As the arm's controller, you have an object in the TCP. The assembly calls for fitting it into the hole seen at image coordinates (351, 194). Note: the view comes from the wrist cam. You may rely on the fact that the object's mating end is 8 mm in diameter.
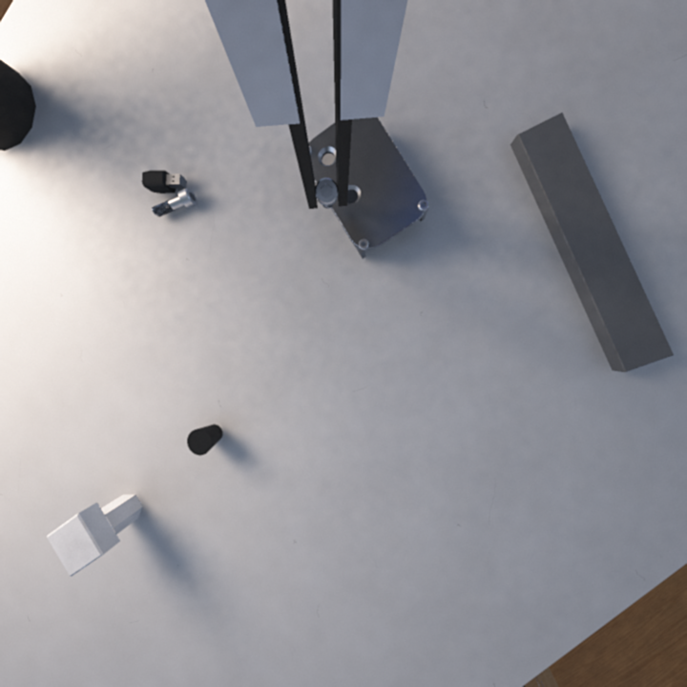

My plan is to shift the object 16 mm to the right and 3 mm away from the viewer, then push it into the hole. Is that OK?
Not yet. Swing the object's top 4° to the left and 21° away from the viewer, pivoting on its leading end. Then make that move, and push it straight in.
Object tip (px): (327, 202)
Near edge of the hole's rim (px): (352, 201)
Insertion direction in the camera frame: [0.13, -0.03, 0.99]
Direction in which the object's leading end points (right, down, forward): [-0.04, -0.36, 0.93]
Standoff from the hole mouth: 6 mm
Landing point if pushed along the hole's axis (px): (329, 206)
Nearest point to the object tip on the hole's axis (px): (350, 189)
